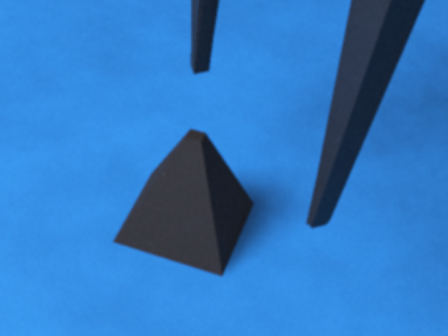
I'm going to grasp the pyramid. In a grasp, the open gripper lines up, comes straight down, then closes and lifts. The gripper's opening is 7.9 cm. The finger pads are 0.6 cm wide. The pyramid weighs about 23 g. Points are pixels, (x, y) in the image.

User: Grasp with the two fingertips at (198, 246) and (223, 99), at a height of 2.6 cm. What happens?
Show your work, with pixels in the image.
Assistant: Way in: clear.
The fingers overlap it by 1.3 cm from their tips.
Width at the pads: 1.7 cm
Once gripped, the pads press on it about 25° from head-on.
Weight: about 23 g
Center of mass: (187, 198), 0.6 cm horizontally from the middle of where it's gripped
The pads can hold that.
Answer: It's held firmly, and lifts cleanly.
